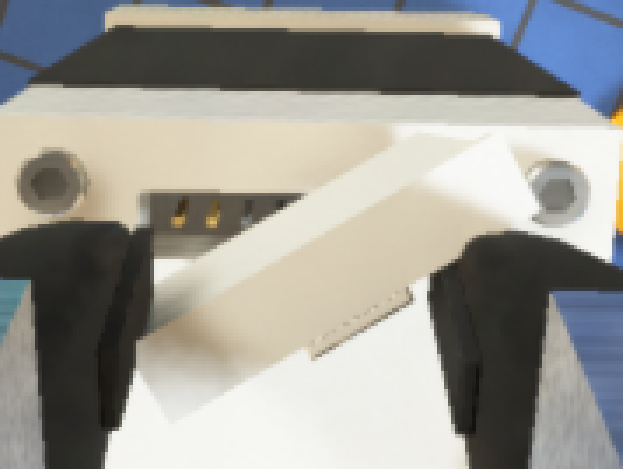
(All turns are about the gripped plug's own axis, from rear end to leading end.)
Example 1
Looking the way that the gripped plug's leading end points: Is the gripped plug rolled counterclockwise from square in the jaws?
yes
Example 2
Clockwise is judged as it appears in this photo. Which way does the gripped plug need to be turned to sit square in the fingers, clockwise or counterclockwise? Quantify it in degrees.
clockwise, 31°
